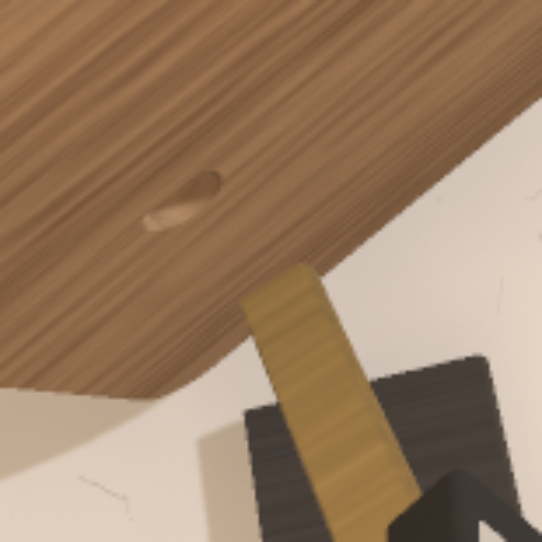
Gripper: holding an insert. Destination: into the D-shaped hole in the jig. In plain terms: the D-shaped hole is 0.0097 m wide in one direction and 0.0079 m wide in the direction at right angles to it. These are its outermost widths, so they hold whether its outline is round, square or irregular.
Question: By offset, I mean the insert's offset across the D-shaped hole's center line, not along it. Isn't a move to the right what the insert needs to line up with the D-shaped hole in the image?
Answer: No
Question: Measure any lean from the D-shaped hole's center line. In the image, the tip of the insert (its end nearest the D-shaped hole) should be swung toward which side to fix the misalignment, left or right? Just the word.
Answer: left
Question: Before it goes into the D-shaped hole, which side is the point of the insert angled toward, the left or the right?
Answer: It's angled toward the right.
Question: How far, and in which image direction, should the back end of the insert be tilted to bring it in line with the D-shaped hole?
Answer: 9.3° to the right
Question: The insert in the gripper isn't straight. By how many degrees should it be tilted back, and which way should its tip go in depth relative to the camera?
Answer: 19.4°, tip toward the camera
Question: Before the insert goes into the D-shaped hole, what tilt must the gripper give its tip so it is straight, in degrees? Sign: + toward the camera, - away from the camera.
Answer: +19.4°
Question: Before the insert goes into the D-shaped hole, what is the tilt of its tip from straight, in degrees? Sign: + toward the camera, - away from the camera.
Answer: -19.4°
